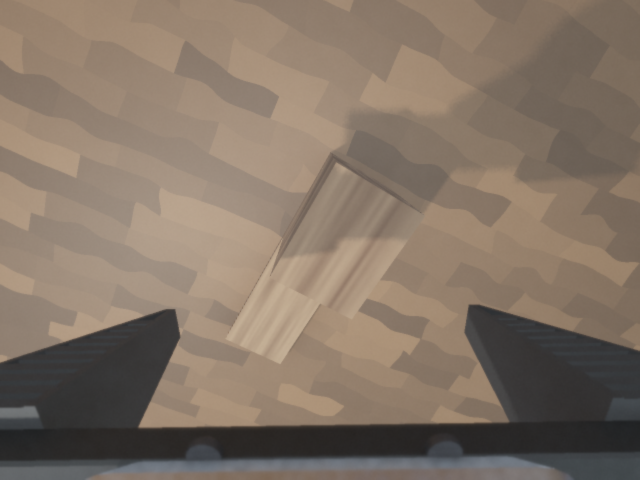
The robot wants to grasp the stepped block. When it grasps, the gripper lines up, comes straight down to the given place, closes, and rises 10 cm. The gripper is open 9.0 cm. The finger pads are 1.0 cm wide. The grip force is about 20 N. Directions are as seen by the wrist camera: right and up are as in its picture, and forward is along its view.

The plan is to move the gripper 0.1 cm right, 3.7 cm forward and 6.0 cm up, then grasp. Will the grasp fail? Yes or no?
Yes

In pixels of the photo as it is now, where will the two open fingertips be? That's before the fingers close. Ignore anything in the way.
[218, 160] and [427, 157]

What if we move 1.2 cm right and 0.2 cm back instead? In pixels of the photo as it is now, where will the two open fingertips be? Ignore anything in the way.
[214, 324] and [508, 320]

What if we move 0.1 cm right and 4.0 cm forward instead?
[222, 298] and [425, 295]

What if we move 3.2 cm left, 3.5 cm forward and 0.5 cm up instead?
[139, 289] and [351, 286]
